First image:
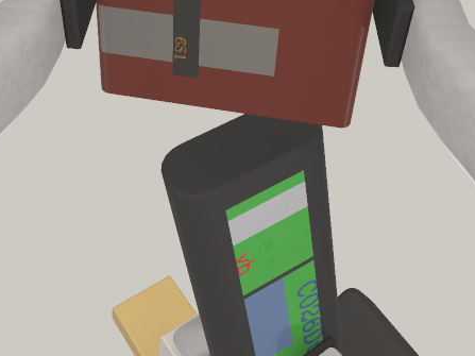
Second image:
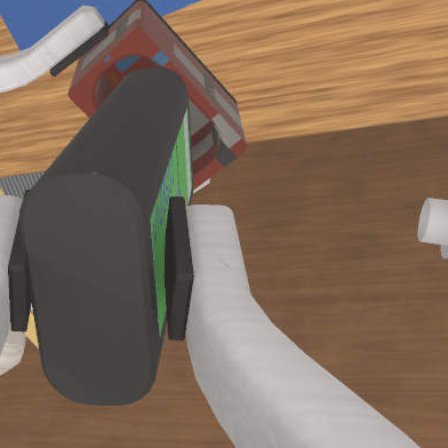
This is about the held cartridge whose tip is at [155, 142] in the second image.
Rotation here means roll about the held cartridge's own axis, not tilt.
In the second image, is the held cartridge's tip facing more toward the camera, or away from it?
away
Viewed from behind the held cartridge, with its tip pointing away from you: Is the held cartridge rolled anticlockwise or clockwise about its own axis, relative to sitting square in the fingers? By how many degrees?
anticlockwise, 9°
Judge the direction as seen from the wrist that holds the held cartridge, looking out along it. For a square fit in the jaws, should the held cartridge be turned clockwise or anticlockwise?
clockwise
